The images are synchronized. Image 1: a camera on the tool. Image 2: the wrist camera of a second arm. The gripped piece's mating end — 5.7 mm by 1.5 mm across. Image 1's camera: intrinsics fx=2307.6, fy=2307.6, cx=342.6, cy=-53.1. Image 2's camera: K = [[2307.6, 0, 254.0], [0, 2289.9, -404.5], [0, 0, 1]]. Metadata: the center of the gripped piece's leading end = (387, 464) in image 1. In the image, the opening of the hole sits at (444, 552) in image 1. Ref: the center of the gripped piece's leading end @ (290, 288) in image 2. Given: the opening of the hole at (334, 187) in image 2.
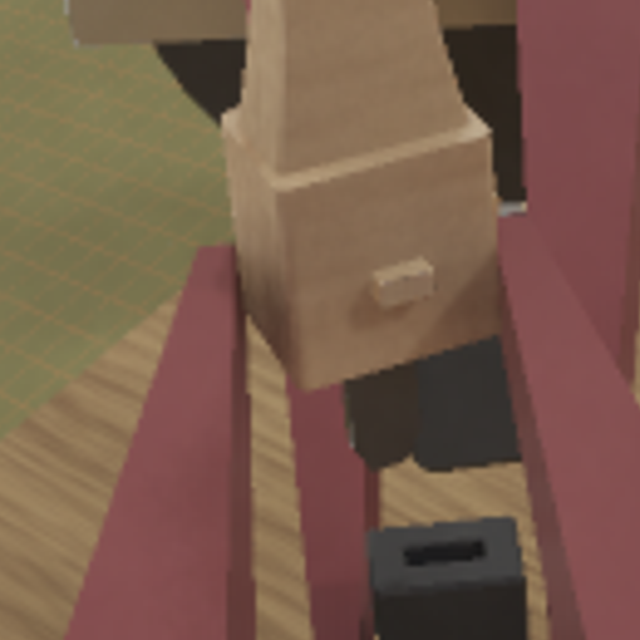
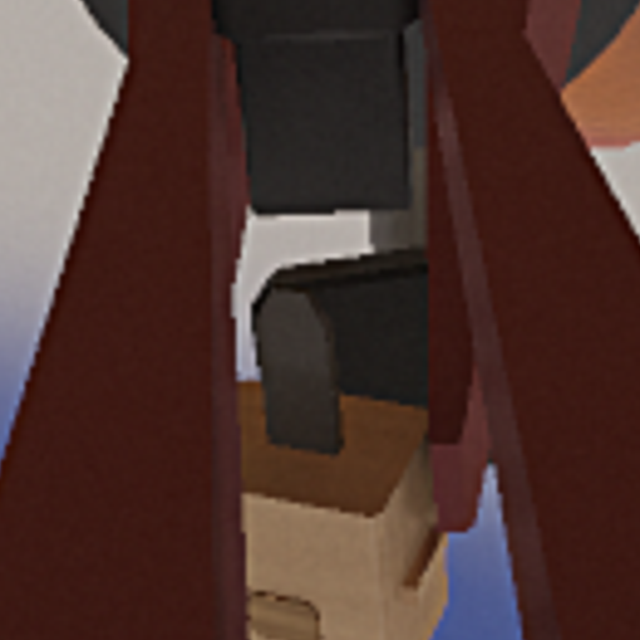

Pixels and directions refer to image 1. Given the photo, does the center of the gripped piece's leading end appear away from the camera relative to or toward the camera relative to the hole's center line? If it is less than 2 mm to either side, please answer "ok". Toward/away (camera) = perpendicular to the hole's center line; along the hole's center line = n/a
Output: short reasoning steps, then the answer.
Tip at (387, 464), hole at (444, 552)
Gap along the axis ≈ 6.6 mm
Pushed straight in, it lands at (394, 530)
Its miss has a component of 26.1 px away from the camera
Scale that way ≈ 8.54 px/mm
Offset = 26.1 / 8.54 = 3.1 mm
So: away

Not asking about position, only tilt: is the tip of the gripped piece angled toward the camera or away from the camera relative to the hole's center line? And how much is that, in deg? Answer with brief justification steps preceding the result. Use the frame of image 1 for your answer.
If it were straight, the gripped piece would be seen about 51° from end-on
It's seen about 54° from end-on
Its back end leans 54 - 51 = 3° away from the camera, so its tip points toward the camera
So: toward, 3°

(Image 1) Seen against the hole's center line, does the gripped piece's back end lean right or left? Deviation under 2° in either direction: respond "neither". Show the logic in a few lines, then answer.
Tip at (387, 464)
30 mm back along its center line: (353, 128)
If it were straight, that would be at (354, 137)
The difference has a component of 0.1 px left
At about 13.7 px/mm, that's 0.1 / 13.7 = 0.0 mm
Its back end leans asin(0.0 / 30) = 0° that way
So: neither

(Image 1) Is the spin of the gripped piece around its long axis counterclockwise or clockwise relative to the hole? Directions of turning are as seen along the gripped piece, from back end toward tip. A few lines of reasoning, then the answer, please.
Across its tip, its midline runs from (370, 469) to (403, 459)
Matched to the hole, that would run from (369, 466) to (405, 462)
So it's rolled about 19° counterclockwise
So: counterclockwise

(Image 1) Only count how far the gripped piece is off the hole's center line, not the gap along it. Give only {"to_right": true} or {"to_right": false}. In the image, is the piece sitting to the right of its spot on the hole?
{"to_right": false}

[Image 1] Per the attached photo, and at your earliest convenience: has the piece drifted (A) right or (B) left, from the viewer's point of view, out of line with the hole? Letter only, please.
B

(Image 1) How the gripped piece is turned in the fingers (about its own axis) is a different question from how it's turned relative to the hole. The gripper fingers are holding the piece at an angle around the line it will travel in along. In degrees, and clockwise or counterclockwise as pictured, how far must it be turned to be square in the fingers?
19 degrees, clockwise

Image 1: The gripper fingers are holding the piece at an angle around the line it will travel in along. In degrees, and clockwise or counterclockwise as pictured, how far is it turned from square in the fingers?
19 degrees, counterclockwise
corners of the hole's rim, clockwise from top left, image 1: (404, 547), (482, 539), (484, 556), (405, 564)
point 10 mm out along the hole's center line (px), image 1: (435, 450)
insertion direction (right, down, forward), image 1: [0.09, 0.89, 0.44]
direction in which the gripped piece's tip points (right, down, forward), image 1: [0.09, 0.91, 0.40]
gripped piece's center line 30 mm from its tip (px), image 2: (323, 623)
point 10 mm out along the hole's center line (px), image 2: (345, 299)
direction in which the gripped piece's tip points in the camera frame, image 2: [-0.09, -0.96, -0.26]
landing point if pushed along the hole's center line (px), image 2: (282, 212)

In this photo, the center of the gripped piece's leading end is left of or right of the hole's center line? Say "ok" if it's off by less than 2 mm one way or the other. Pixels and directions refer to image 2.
left

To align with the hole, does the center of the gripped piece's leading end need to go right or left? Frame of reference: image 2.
right
